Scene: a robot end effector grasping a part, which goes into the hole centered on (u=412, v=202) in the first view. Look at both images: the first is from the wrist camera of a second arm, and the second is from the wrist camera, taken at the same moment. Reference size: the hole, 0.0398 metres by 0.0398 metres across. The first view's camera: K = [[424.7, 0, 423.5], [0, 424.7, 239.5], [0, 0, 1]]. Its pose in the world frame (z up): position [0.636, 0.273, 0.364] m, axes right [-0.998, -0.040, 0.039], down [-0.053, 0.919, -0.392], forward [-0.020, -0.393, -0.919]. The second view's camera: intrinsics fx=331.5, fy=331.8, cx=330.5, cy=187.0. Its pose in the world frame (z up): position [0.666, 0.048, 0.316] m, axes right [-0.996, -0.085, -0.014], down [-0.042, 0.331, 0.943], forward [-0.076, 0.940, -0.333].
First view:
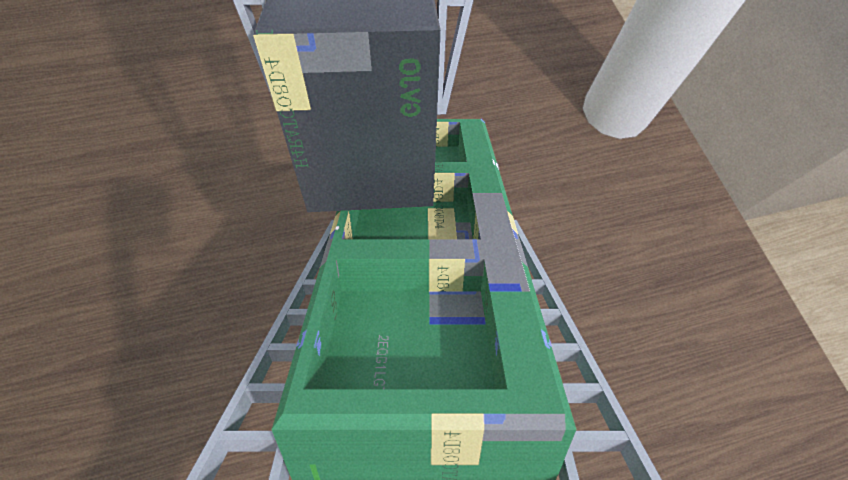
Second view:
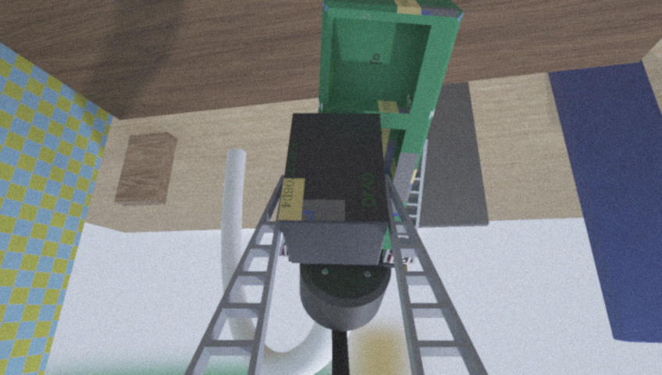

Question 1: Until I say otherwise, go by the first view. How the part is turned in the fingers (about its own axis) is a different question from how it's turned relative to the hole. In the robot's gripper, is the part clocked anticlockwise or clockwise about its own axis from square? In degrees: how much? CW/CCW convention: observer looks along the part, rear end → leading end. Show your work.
Across its leading end, its midline runs from [315, 170] to [426, 165]
Square in the fingers, that would run from [315, 170] to [426, 166]
So it's rolled about 0°
Final answer: 0 deg

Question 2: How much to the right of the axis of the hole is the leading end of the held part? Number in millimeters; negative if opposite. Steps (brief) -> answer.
Leading end at [371, 168], hole at [412, 202]
Gap along the axis ≈ 5.3 mm
Pushed straight in, it lands at [372, 181]
Its miss has a component of 39.3 px to the left
Scale that way ≈ 2.99 px/mm
Offset = 39.3 / 2.99 = 13.1 mm
Final answer: -13.1

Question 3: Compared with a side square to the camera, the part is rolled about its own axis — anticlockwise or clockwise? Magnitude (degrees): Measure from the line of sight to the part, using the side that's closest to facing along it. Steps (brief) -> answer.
Across its leading end, its midline runs from [315, 170] to [426, 165]
Square to the camera, that would run from [314, 173] to [425, 163]
So it's rolled about 4° clockwise
Final answer: clockwise, 4 deg

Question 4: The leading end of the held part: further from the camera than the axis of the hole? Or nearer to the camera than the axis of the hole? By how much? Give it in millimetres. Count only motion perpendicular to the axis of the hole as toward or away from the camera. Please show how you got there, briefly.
The first view: leading end at [371, 168], hole at [412, 202]
The second view: leading end at [336, 141], hole at [361, 159]
Let g be the gap along the axis, d the offset away from the first view's camera, and s the offset to the right in the first view
s ≈ -13.1 mm
In the first view it looks 11.8 mm out along the axis: 0.85 g + 0.53 d + 0.03 s = 11.8
In the second view it looks -9.7 mm out along the axis: 0.59 g - 0.81 d + 0.08 s = -9.7
Solving: g = 5.3 mm, d = 14.5 mm
Final answer: further, 14.5 mm

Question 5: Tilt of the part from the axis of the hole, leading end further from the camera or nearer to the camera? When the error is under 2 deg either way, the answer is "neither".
further

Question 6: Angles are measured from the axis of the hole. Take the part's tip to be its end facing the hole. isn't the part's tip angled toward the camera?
no

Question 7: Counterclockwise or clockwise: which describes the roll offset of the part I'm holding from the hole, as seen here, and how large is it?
Counterclockwise, 4°.

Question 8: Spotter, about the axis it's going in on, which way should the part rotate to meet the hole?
Clockwise

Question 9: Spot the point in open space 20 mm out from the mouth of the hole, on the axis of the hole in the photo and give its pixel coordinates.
[411, 144]

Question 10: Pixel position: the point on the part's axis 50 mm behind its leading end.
[353, 16]

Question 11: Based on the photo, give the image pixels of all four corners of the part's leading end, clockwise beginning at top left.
[319, 135], [422, 131], [431, 206], [310, 212]

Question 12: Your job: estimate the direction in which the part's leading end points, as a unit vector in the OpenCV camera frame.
[-0.01, 0.62, 0.78]

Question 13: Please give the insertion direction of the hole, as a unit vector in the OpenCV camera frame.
[0.00, 0.80, 0.60]

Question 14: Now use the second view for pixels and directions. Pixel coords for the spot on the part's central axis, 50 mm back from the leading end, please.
[334, 232]

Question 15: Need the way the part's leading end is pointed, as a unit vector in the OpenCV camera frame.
[0.03, -0.82, 0.57]

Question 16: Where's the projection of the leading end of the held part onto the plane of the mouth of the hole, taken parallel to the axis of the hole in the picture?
[336, 136]

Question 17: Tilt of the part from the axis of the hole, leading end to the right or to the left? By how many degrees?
right, 1 deg
